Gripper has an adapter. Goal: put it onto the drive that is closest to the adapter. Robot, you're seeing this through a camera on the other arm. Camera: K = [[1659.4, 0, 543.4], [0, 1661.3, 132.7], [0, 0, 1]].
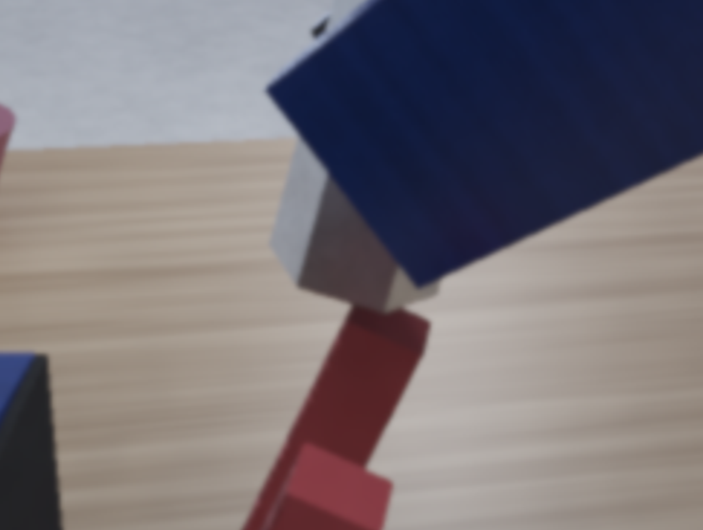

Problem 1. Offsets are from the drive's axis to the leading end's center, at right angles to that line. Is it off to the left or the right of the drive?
left
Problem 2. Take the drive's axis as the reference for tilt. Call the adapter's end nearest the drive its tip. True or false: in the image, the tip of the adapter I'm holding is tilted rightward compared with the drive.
True
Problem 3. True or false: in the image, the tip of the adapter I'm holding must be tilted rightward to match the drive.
False
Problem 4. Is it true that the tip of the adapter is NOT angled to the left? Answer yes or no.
yes
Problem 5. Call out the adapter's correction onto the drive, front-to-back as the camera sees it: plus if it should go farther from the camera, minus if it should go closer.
-2.3 mm
